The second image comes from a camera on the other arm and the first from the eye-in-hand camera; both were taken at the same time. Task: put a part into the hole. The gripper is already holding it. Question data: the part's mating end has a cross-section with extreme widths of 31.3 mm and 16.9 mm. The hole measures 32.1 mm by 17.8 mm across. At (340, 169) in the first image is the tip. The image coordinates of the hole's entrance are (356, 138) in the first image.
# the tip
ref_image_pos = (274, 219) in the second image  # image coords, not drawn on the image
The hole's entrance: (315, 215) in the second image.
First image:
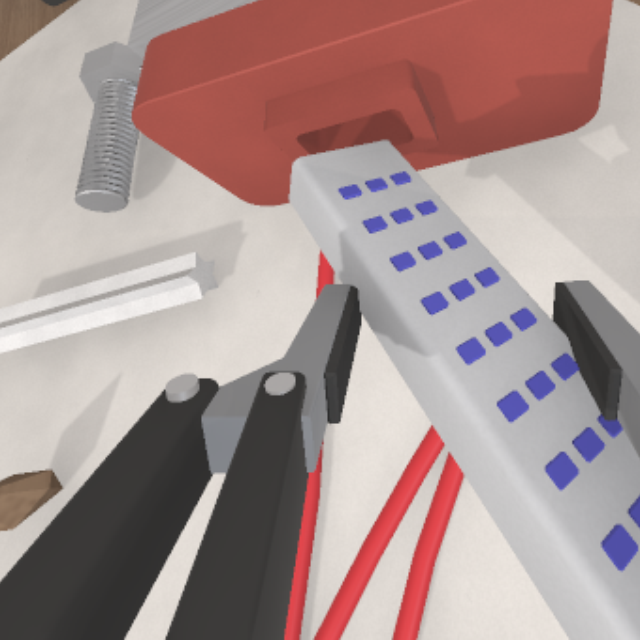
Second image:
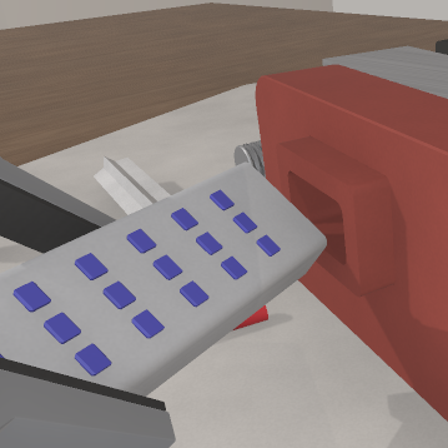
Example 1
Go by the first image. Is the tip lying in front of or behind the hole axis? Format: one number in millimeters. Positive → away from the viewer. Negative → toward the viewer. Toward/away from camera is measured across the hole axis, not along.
2.3
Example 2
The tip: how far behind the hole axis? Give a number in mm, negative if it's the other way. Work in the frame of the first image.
2.3
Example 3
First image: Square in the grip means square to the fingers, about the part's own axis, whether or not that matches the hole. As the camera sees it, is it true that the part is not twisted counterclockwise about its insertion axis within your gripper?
Yes
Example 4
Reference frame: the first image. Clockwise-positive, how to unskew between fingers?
-19°
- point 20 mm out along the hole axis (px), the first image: (360, 197)
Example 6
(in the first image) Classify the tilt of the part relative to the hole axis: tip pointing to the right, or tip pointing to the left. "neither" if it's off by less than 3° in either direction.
left
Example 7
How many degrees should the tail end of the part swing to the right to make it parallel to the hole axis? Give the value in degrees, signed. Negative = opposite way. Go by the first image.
-27
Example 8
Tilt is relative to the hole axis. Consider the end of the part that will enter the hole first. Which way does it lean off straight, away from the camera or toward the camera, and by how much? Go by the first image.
Away from the camera, 13°
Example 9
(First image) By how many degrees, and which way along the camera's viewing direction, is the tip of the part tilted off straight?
13° away from the camera
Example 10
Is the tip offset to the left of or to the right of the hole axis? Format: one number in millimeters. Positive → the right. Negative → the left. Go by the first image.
-5.2
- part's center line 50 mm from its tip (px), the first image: (442, 302)
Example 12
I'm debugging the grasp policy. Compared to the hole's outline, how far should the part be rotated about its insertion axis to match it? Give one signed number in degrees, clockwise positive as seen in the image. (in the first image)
-37°
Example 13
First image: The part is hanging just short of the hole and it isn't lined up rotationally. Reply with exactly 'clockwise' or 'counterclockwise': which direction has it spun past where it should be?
clockwise
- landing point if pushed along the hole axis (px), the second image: (306, 210)
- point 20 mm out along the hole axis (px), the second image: (243, 237)
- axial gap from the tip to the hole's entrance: 9.2 mm
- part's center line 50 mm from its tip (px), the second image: (119, 312)
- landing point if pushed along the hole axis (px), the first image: (339, 143)
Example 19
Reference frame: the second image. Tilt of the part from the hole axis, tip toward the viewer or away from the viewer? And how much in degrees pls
away, 27°
